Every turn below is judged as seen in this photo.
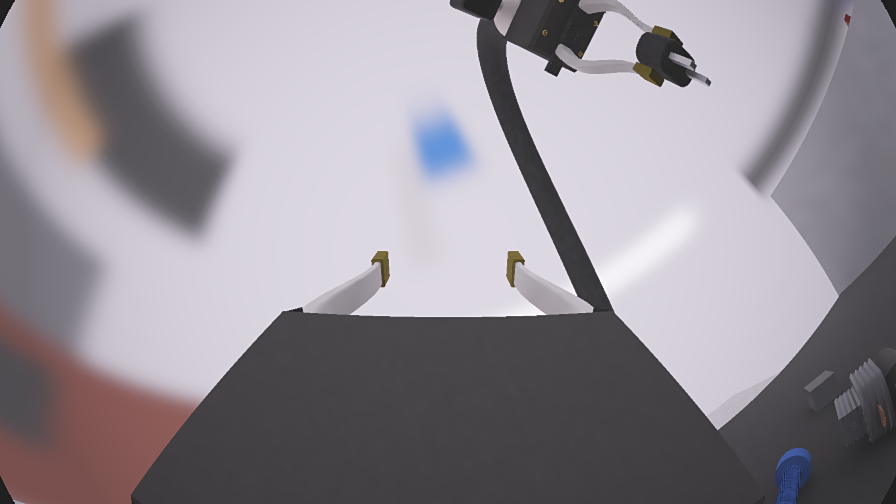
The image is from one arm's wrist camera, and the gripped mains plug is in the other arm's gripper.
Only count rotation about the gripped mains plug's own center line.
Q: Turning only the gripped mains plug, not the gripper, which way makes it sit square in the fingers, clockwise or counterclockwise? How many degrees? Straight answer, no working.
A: clockwise, 4°
